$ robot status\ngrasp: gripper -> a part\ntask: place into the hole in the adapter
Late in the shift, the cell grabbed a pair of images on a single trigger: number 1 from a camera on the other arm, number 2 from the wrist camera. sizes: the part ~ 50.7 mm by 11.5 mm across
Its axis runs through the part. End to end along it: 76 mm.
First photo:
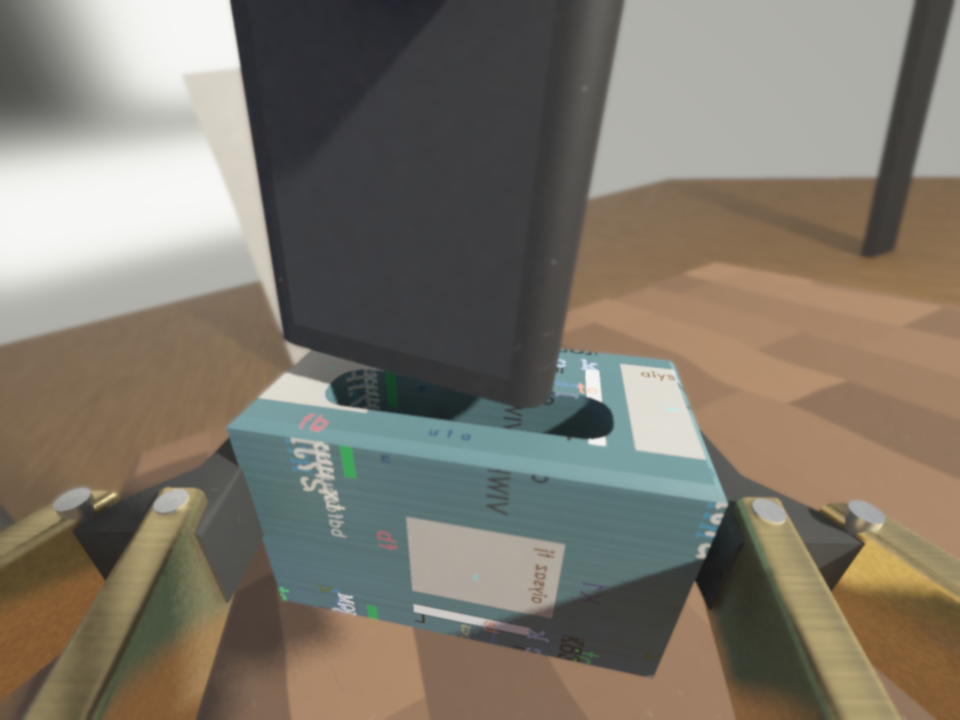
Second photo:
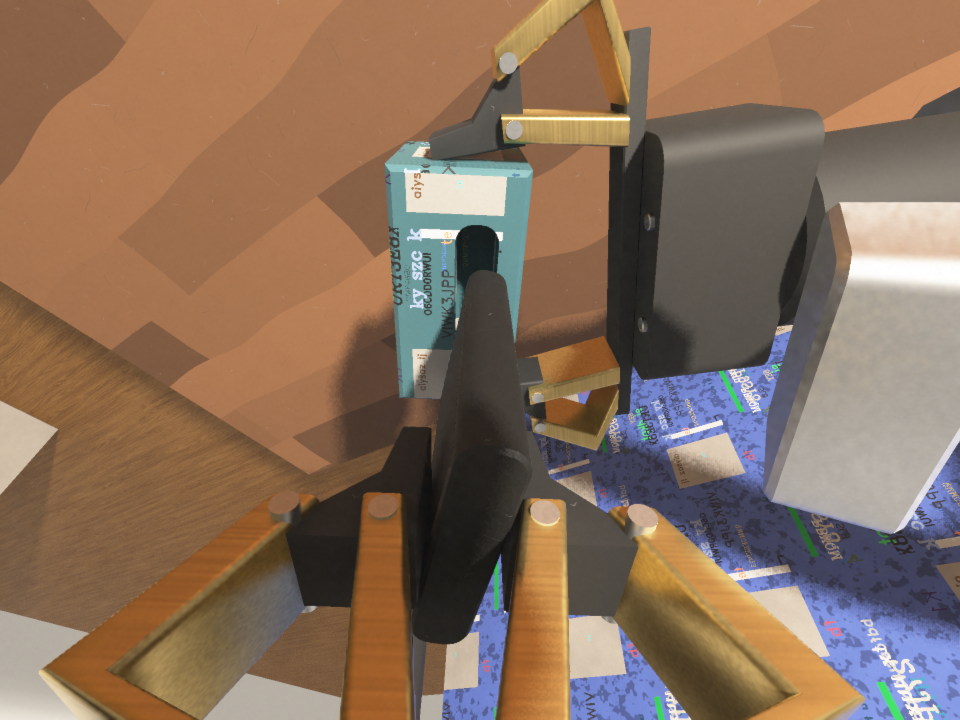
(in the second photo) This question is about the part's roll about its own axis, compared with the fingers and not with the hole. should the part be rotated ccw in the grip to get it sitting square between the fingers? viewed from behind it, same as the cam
yes
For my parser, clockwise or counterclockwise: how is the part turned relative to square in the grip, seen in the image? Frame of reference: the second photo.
clockwise
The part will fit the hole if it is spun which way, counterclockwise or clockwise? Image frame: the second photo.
counterclockwise
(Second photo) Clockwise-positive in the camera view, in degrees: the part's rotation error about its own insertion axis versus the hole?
11°
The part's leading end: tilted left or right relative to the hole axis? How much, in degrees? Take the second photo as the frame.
1 degree right
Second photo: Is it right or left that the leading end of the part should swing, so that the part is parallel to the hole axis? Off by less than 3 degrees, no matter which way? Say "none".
none
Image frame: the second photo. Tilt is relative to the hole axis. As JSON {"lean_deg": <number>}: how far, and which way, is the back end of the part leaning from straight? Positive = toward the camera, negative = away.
{"lean_deg": 3}
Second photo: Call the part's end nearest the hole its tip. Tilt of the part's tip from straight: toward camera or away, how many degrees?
Away, 3°
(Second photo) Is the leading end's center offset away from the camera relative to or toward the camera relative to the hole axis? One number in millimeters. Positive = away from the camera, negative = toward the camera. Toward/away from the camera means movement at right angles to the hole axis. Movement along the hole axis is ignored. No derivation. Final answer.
10
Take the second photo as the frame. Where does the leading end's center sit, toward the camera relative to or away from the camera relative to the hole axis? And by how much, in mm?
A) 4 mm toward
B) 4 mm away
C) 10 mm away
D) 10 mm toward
C
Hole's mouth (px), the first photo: x=465, y=400
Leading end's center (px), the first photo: x=410, y=360
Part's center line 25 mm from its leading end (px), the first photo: x=409, y=215
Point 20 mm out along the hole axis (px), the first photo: x=466, y=296
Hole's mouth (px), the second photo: x=474, y=308
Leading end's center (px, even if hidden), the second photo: x=471, y=346
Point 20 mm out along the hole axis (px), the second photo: x=474, y=340
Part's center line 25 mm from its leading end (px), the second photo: x=469, y=391
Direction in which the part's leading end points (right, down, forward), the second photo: [0.01, -0.50, 0.87]
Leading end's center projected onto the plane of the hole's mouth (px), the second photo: x=471, y=335
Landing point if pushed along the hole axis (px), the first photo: x=412, y=392
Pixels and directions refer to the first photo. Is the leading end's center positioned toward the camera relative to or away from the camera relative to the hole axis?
Away
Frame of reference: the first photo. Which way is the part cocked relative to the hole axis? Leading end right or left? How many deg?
3 degrees left
